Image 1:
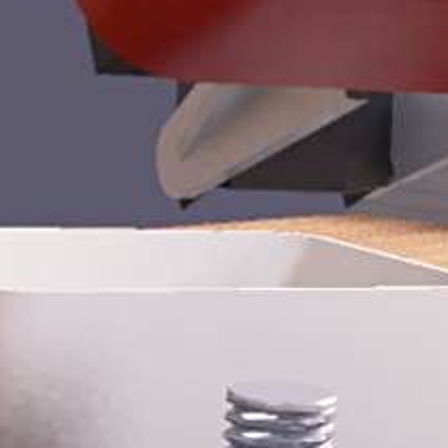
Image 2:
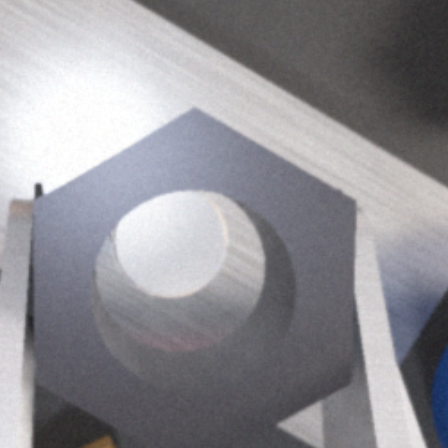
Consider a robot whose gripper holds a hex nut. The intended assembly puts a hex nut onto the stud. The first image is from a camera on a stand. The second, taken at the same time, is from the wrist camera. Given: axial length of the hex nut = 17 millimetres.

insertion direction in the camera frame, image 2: [-0.01, -0.11, 0.99]
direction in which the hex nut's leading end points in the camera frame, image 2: [0.02, -0.10, 0.99]
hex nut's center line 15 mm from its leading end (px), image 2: [191, 289]
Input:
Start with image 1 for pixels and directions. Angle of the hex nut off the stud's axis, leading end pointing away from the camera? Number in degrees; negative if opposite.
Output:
1
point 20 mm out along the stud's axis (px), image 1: [291, 276]
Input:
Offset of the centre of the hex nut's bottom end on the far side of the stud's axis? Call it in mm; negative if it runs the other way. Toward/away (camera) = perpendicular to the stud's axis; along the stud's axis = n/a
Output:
-1
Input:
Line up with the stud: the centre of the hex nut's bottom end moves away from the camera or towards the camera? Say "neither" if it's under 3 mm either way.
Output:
neither
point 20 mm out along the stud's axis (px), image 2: [185, 258]
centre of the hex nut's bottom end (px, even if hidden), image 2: [179, 268]
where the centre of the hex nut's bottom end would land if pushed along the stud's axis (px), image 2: [154, 234]
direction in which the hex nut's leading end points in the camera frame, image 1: [-0.04, 1.00, 0.05]
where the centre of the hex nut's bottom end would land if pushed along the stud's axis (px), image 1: [266, 390]
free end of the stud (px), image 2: [170, 241]
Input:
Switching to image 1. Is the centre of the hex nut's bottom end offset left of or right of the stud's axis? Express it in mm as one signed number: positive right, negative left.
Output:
-3
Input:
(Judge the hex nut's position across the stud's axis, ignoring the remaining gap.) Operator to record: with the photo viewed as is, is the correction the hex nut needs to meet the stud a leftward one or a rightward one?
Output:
Rightward
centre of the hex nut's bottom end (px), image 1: [282, 183]
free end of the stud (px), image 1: [282, 391]
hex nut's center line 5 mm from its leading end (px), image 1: [283, 154]
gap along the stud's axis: 36 mm
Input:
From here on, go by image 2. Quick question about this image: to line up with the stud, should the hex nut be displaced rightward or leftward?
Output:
It should be displaced rightward.
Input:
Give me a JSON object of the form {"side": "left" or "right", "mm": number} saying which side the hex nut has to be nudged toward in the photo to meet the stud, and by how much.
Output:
{"side": "right", "mm": 3}
